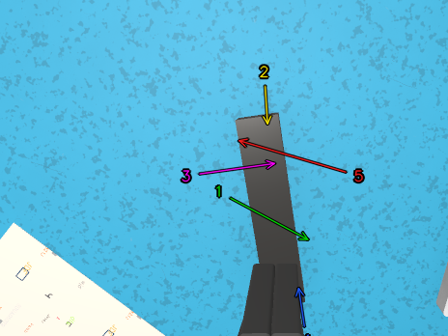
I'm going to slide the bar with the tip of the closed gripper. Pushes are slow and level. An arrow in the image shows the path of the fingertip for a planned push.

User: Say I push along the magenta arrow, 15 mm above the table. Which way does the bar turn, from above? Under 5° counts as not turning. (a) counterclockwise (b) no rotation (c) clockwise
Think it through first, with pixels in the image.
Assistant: The push goes from (199, 173) to (274, 163).
In the image, it goes mostly right.
The center of mass is at (272, 211).
The push's line passes above the center of mass.
Pushing right, above the center of mass, turns it clockwise.
Answer: c
